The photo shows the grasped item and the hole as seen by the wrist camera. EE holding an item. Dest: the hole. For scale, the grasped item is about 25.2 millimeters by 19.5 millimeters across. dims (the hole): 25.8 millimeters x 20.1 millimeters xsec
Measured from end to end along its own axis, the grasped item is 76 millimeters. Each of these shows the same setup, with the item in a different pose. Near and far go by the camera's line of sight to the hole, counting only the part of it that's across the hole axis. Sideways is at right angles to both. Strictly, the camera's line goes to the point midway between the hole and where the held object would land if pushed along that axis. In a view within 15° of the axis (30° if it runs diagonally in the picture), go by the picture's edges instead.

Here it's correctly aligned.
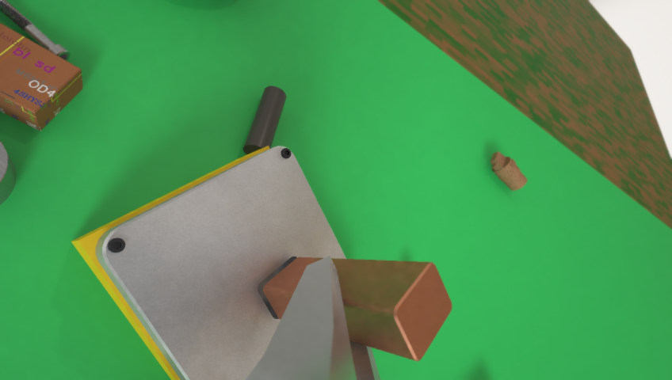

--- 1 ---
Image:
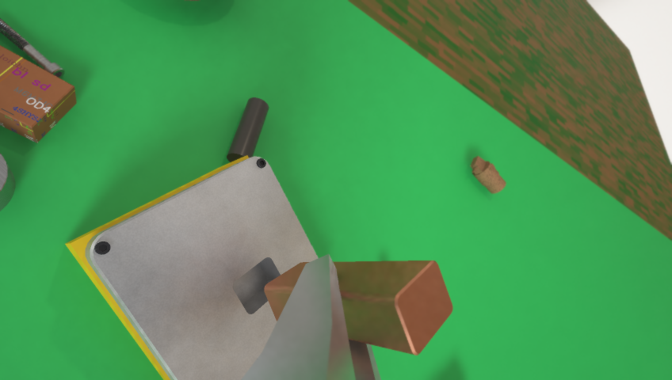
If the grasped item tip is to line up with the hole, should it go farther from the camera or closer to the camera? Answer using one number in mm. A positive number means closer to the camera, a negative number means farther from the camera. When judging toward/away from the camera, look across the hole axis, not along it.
1.9
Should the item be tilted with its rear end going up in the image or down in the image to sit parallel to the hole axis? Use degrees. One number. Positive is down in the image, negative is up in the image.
2
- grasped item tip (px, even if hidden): (291, 291)
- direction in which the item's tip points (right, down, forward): [-0.65, 0.17, 0.74]

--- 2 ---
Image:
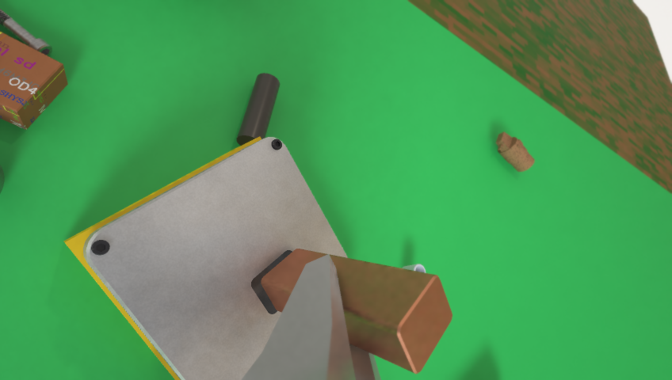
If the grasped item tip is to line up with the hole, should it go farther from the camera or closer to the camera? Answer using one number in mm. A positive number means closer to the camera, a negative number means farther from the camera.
1.9
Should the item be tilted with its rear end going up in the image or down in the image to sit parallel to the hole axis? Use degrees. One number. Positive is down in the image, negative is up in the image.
-4
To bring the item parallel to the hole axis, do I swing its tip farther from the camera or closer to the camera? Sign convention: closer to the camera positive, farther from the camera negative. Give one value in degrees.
-5
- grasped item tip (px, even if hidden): (288, 278)
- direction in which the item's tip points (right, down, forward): [-0.67, 0.01, 0.74]

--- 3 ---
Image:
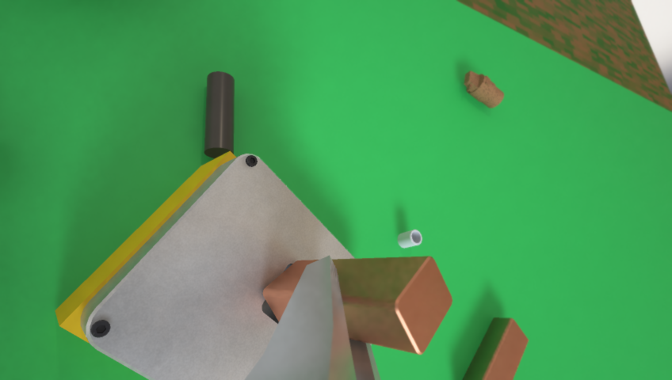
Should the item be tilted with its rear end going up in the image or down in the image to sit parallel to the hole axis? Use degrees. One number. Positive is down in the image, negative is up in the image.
2
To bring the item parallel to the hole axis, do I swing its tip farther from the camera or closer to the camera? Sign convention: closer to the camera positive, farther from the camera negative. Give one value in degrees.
0
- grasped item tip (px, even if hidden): (290, 291)
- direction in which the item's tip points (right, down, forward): [-0.66, 0.17, 0.74]

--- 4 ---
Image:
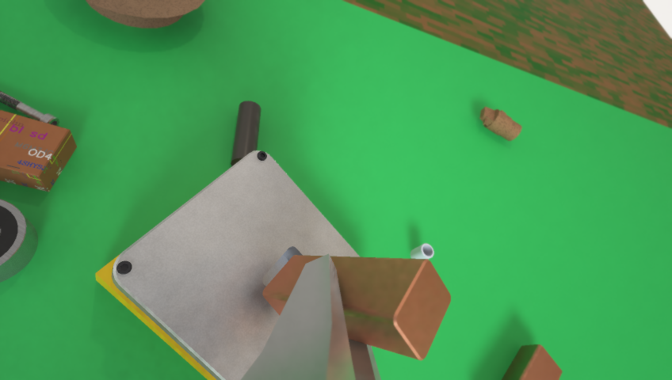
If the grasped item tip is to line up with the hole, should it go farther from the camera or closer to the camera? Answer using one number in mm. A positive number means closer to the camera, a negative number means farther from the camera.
-7.1
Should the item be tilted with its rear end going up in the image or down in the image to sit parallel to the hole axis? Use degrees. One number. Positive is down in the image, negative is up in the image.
-9
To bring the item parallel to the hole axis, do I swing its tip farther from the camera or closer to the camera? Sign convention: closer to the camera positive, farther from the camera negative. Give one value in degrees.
-6
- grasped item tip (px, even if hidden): (290, 286)
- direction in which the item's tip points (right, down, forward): [-0.65, 0.13, 0.75]

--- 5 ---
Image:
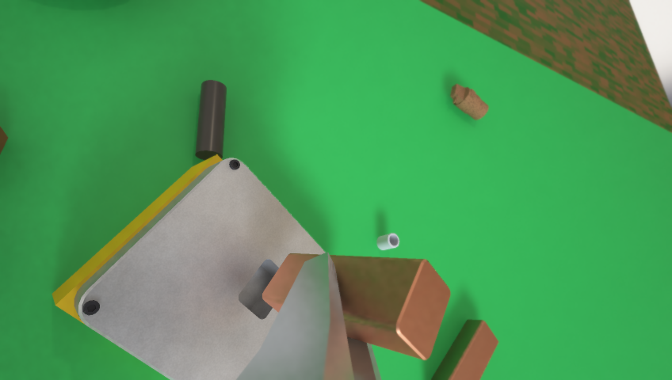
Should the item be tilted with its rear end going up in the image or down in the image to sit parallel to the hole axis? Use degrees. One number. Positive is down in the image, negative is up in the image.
0
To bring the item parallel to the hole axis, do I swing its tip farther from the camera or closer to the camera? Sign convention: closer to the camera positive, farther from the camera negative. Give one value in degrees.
-1
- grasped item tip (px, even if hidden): (288, 285)
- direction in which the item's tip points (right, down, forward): [-0.66, 0.11, 0.74]

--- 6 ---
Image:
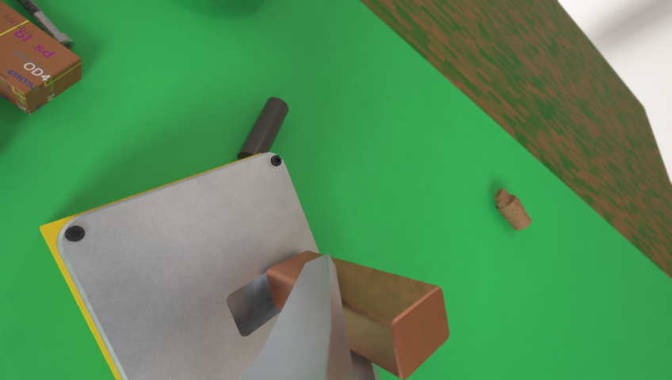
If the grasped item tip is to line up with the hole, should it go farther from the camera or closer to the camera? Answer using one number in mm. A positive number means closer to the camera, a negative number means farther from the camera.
13.7
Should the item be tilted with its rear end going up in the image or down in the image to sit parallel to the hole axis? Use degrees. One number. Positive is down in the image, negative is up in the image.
-8
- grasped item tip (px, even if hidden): (292, 277)
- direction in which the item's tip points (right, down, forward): [-0.62, -0.01, 0.78]

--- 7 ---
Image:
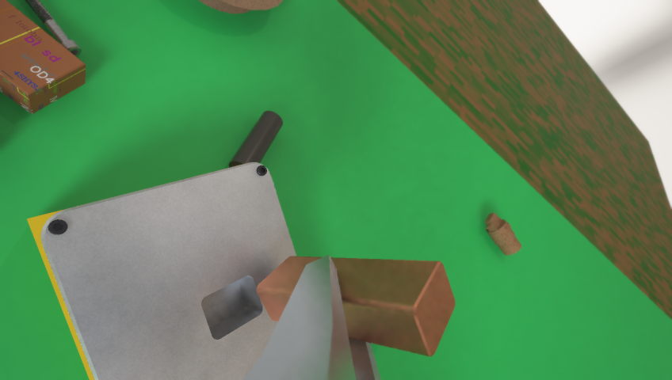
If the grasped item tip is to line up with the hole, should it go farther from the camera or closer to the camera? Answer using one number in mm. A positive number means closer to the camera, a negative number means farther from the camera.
14.1
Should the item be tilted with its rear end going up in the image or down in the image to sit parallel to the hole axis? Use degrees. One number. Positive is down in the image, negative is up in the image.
2
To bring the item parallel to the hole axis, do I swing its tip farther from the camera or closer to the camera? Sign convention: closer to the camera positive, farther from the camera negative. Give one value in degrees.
-8
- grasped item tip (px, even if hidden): (282, 287)
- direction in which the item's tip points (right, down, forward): [-0.75, 0.10, 0.65]
